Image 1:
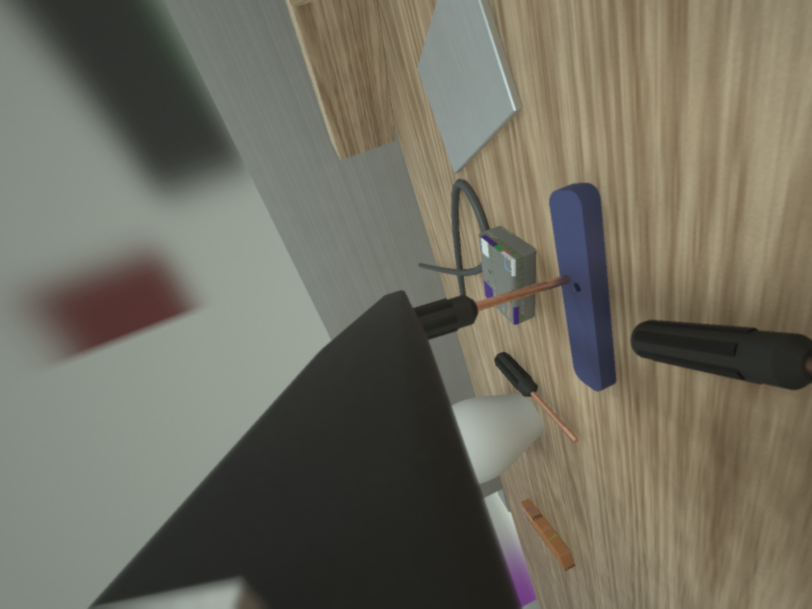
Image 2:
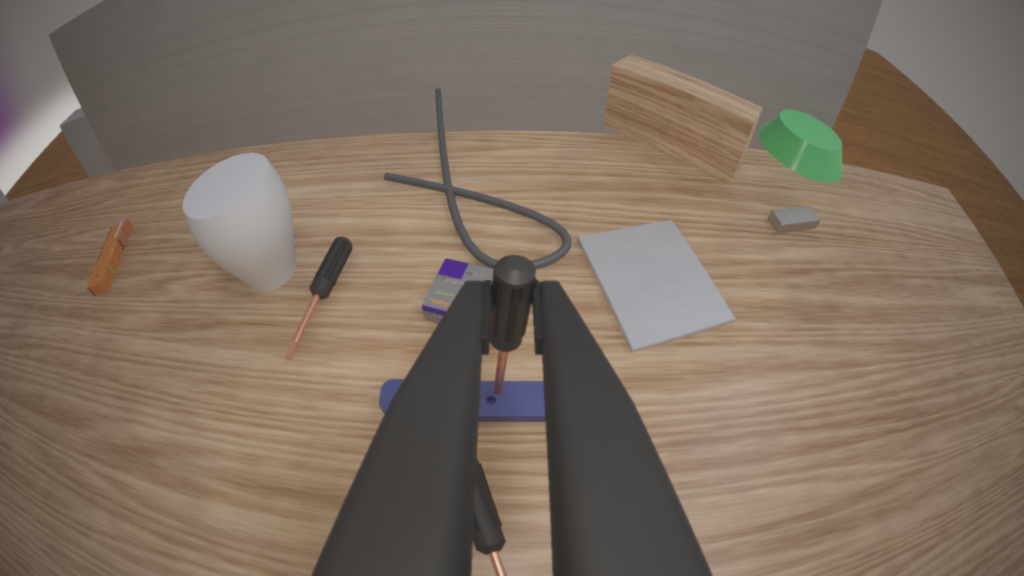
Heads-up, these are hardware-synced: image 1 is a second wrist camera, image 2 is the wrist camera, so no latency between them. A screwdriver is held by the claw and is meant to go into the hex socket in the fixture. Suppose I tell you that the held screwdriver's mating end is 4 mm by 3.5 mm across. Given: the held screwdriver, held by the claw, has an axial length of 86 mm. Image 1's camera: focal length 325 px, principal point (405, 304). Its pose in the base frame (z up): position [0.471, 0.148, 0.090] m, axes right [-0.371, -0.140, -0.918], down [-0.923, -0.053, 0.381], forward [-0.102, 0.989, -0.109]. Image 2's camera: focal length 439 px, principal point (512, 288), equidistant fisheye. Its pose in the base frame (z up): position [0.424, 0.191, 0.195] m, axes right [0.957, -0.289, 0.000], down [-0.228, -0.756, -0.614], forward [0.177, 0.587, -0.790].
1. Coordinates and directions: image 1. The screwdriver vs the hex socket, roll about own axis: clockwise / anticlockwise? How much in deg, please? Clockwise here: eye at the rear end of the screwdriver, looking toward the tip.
Hard to tell from this view: probably between 13° clockwise and 16° anticlockwise. A closer look or another angle would help.
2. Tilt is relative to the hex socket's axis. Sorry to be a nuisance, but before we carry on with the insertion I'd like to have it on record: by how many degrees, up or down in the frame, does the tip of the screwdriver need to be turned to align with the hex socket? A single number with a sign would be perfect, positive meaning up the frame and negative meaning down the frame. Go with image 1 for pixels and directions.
+6°
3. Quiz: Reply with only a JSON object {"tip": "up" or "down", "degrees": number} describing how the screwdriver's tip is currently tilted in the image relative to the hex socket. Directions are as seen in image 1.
{"tip": "down", "degrees": 6}
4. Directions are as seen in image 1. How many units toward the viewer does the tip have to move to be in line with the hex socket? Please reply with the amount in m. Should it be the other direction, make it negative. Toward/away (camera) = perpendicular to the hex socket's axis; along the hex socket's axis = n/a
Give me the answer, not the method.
+0.0022
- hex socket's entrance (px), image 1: (576, 287)
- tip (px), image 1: (567, 278)
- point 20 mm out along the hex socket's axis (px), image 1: (534, 306)
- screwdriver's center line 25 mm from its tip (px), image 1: (513, 295)
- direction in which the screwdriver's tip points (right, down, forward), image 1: [0.95, -0.28, 0.11]
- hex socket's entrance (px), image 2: (491, 399)
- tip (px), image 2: (497, 391)
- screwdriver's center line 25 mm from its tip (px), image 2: (501, 364)
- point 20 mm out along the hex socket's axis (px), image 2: (489, 381)
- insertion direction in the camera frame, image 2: [0.00, 0.61, 0.79]
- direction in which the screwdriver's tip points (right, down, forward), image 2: [-0.09, 0.64, 0.76]
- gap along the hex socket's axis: 0.0003 m
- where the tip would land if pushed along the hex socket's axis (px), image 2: (497, 391)
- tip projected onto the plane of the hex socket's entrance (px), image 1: (568, 278)
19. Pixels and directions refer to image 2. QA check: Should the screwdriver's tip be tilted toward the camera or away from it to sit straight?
The tip should be tilted 2° away from the camera.
